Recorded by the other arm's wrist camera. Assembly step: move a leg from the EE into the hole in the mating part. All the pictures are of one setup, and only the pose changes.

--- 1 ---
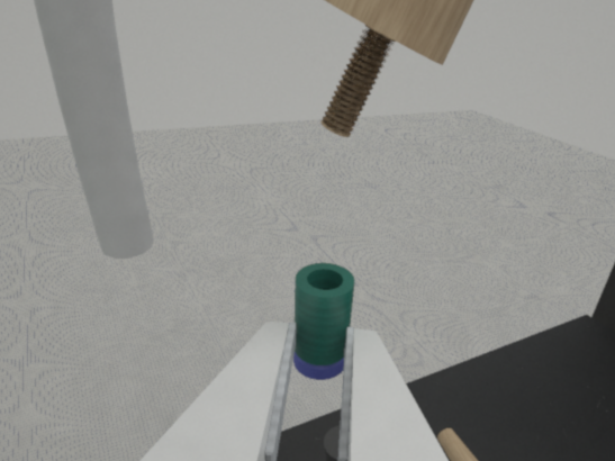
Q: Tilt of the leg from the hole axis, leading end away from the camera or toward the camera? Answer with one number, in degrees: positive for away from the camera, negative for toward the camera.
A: -3
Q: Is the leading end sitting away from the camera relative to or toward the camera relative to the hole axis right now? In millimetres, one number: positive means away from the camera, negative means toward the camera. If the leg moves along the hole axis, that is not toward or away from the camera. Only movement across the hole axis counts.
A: 4.1
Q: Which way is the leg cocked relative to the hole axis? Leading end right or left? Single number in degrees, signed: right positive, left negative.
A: -22
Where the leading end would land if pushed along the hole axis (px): (326, 268)

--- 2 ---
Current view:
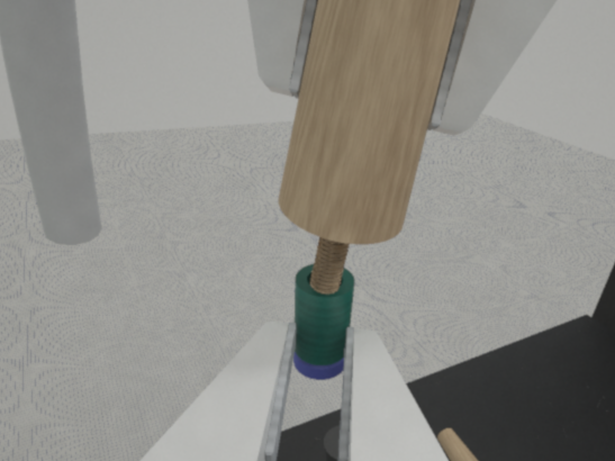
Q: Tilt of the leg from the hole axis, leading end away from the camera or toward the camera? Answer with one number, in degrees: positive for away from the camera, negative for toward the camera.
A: 2
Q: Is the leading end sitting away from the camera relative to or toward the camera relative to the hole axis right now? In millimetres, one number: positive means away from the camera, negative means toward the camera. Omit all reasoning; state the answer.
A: -2.8
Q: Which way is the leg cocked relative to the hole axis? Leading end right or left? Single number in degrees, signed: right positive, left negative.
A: -7
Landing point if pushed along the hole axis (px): (324, 287)

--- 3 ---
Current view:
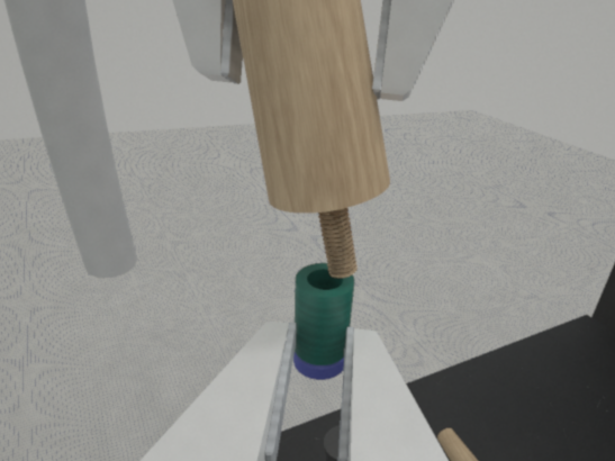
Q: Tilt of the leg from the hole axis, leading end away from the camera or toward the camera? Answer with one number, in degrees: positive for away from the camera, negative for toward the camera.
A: -5
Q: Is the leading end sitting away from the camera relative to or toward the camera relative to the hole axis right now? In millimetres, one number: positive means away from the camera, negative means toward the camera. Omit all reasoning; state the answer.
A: -0.1
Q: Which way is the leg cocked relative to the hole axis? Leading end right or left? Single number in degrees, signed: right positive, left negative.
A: 13
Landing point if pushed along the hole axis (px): (342, 280)

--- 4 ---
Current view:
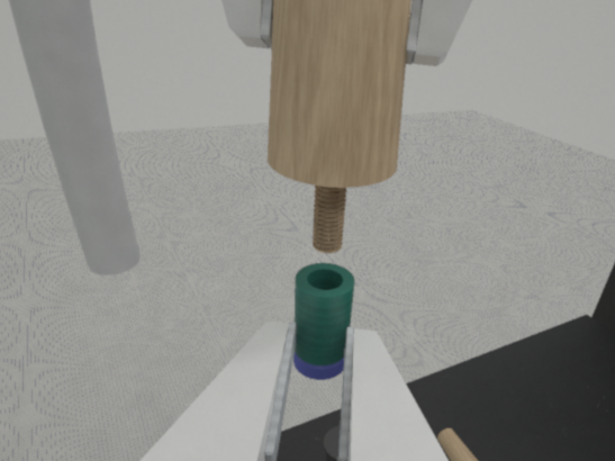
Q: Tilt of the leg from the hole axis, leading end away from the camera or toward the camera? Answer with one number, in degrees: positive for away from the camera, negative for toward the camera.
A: 0
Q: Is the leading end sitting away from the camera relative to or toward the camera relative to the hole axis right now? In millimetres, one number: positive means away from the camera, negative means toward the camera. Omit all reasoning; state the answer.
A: 0.0
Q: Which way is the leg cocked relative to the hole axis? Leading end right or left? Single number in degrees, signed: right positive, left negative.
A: 0
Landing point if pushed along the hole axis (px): (325, 279)

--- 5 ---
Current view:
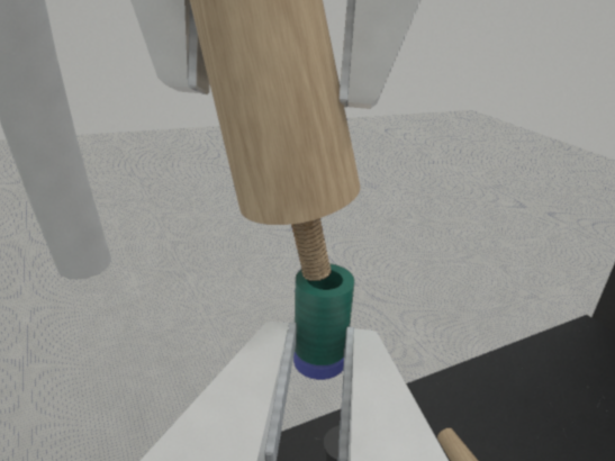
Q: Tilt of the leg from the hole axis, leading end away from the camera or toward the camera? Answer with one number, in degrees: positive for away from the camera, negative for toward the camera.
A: -1
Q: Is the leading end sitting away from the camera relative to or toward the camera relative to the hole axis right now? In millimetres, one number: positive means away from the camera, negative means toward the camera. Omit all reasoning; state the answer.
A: 1.1
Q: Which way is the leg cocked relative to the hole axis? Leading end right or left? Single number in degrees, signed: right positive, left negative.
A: 13
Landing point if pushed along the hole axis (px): (316, 275)

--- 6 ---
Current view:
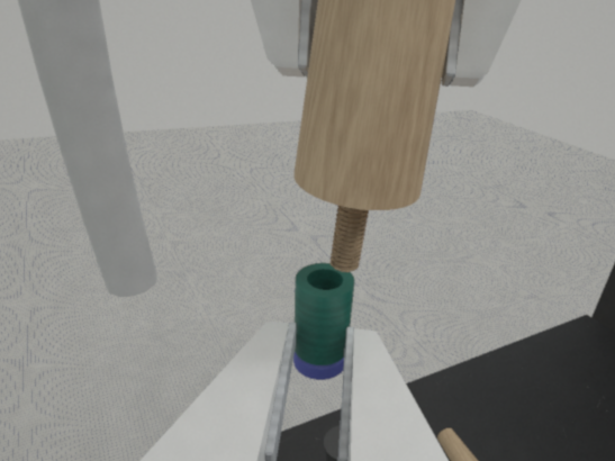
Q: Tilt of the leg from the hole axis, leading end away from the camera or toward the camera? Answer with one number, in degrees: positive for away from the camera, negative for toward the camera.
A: -1
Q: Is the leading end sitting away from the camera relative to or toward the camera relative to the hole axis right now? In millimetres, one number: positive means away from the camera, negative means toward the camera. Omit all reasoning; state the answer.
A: -1.3
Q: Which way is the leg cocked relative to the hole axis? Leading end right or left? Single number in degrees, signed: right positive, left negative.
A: -3
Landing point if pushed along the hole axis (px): (342, 284)

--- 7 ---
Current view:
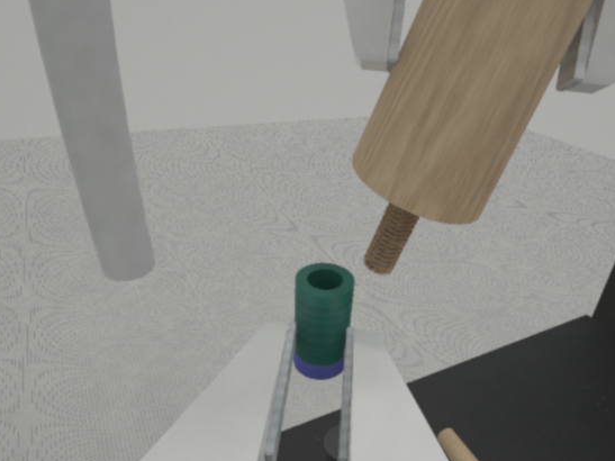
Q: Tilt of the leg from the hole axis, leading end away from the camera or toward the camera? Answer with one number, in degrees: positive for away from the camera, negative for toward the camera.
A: 2
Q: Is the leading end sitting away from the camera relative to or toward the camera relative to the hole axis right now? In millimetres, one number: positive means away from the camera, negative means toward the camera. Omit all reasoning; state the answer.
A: -6.6
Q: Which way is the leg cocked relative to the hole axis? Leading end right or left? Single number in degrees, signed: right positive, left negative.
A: -15
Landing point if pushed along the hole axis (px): (372, 303)
